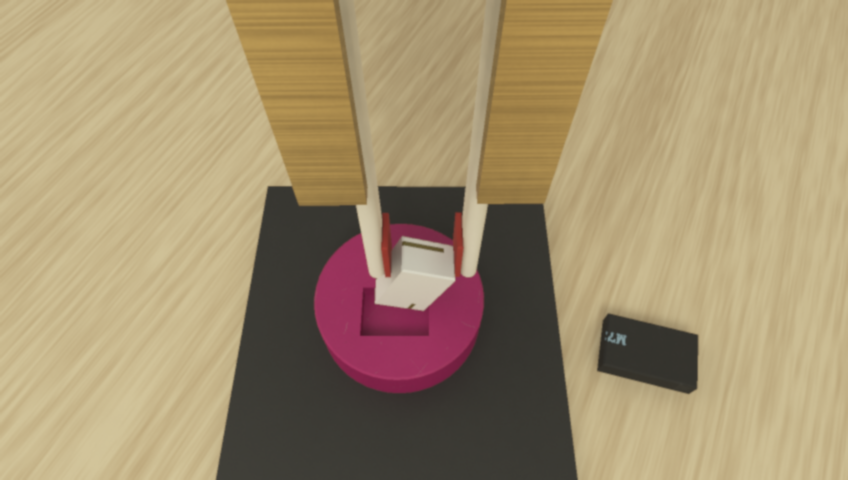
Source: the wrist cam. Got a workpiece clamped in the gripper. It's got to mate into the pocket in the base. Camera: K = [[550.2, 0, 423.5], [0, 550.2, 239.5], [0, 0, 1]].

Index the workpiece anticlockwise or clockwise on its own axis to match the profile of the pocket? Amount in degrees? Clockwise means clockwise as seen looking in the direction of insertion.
Clockwise, 1 deg
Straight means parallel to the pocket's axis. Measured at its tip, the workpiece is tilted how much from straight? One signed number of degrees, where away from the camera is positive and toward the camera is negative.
+3°
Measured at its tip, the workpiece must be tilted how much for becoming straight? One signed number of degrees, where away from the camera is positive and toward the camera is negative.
-3°
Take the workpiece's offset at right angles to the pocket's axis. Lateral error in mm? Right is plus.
2.0 mm
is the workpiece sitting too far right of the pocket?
yes
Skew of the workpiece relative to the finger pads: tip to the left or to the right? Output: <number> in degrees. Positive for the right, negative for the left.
-22
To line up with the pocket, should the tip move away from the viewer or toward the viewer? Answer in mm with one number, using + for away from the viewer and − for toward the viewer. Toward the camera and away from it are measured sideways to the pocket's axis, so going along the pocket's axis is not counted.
-4.0
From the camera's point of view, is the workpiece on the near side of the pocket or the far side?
The far side.
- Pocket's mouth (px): (395, 311)
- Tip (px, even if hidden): (399, 291)
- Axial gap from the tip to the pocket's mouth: 6.2 mm
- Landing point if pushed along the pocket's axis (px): (400, 299)
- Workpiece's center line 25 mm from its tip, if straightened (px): (395, 254)
